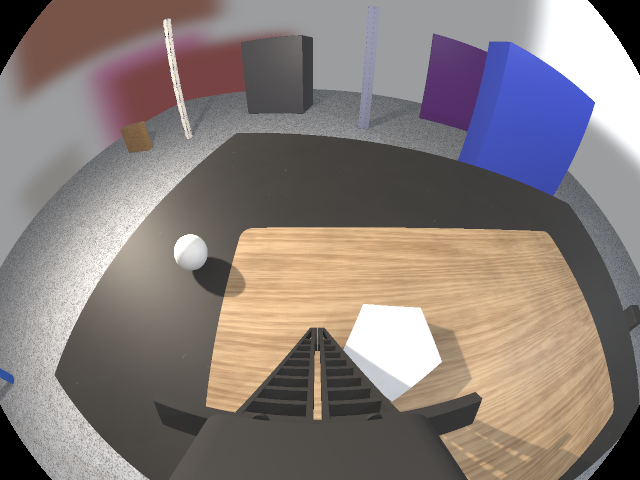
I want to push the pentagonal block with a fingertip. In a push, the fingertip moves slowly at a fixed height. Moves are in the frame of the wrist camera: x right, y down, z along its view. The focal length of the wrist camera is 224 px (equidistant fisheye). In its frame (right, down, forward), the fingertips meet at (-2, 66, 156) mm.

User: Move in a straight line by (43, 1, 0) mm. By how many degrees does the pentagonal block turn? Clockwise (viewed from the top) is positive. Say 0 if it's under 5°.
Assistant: 11

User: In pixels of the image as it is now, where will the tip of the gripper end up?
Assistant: (374, 329)

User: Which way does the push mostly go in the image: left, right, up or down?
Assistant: right

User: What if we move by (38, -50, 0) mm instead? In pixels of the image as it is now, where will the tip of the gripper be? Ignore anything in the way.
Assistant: (371, 262)

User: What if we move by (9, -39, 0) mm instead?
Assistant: (329, 279)

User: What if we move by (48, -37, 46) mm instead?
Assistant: (370, 271)
